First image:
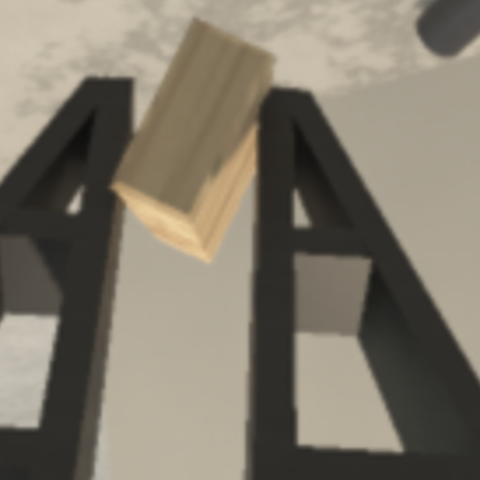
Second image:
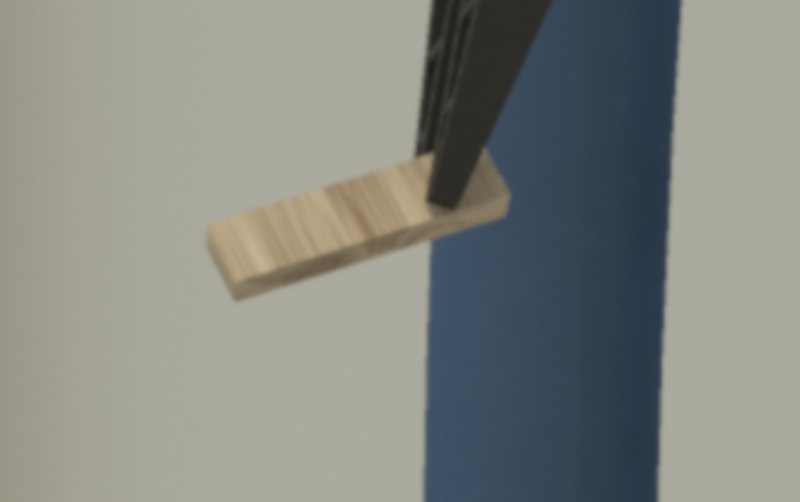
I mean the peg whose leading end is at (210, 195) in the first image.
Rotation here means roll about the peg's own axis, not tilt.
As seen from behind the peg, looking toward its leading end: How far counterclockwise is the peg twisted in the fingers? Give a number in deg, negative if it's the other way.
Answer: -22
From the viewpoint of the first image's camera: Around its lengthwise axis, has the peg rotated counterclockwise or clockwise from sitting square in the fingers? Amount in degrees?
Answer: Clockwise, 22 deg
